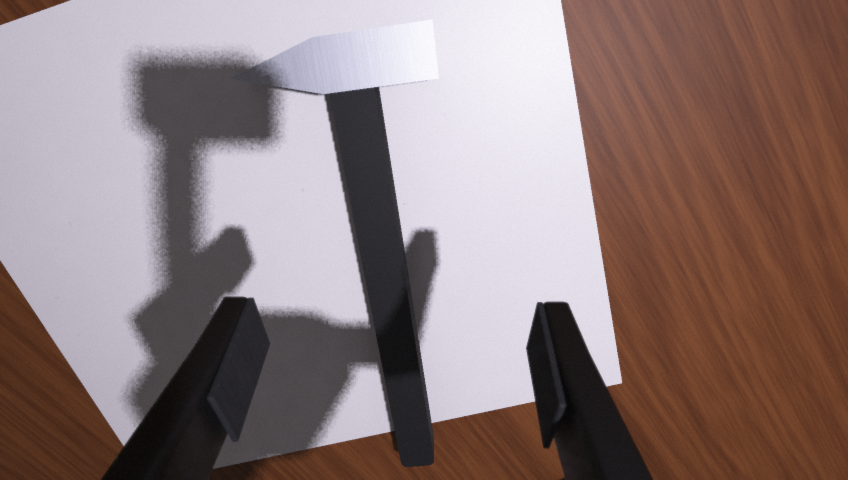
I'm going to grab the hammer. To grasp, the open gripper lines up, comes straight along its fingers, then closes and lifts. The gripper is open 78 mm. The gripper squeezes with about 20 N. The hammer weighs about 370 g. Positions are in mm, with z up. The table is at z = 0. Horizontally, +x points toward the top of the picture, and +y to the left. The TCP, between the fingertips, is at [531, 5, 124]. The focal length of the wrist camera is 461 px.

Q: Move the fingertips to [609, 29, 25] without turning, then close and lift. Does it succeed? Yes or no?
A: No

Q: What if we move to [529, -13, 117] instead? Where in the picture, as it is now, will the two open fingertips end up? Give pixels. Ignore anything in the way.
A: [328, 317] and [583, 321]

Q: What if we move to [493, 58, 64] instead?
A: [200, 324] and [374, 326]

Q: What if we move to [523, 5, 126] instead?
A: [264, 346] and [529, 351]

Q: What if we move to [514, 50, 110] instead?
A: [149, 342] and [380, 346]

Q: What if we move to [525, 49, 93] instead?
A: [171, 289] and [386, 292]

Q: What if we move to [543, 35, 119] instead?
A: [161, 276] and [427, 280]

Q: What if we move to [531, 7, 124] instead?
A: [255, 321] and [523, 325]
